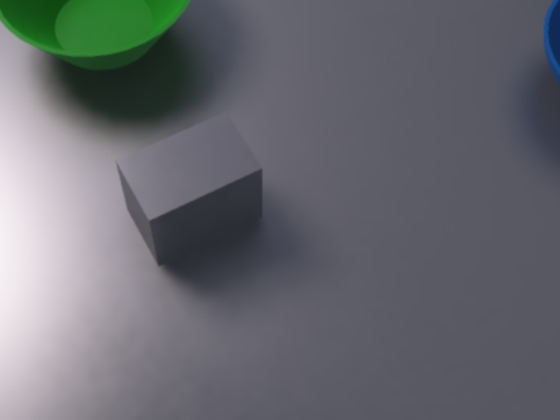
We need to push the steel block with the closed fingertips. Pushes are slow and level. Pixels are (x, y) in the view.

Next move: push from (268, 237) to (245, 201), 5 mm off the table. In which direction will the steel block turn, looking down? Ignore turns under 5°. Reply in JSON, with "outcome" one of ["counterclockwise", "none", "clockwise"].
{"outcome": "counterclockwise"}
